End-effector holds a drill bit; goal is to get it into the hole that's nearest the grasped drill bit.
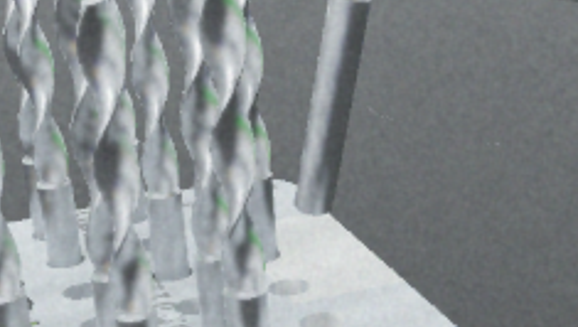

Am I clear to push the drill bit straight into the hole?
Not yet. Tilt the drill bit's top 13° left, pivoting on its lower end. Move the drill bit 4 mm left and 1 mm to the far side. Then push it straight in.

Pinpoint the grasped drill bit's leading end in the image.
(312, 210)

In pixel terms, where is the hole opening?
(288, 287)

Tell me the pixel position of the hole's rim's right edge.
(310, 285)

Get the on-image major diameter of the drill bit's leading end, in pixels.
31 px

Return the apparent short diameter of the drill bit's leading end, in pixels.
10 px

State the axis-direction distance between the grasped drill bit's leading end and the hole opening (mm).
11 mm

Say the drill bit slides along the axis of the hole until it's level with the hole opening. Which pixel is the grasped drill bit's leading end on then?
(316, 286)

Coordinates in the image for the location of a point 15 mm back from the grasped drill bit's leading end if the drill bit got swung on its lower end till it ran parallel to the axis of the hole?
(305, 97)
